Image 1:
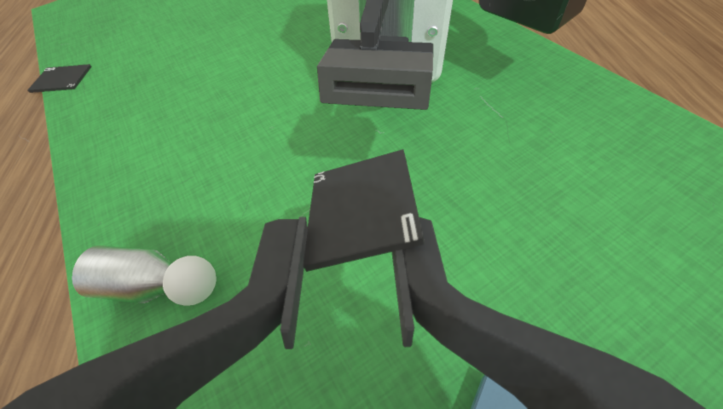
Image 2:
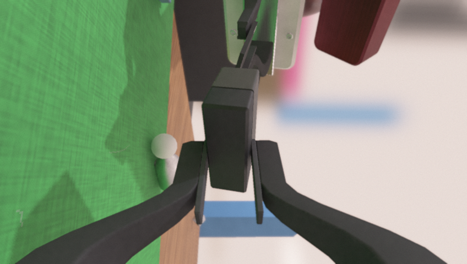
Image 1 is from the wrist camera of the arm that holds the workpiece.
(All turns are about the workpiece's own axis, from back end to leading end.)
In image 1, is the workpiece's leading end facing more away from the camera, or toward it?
Away
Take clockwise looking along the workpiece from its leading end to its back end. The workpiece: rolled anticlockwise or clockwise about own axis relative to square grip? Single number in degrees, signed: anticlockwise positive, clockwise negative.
-17.4
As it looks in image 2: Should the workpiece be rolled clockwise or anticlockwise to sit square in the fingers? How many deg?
Anticlockwise, 17.4°
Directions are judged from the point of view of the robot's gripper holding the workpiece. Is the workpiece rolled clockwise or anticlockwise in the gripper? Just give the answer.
Anticlockwise
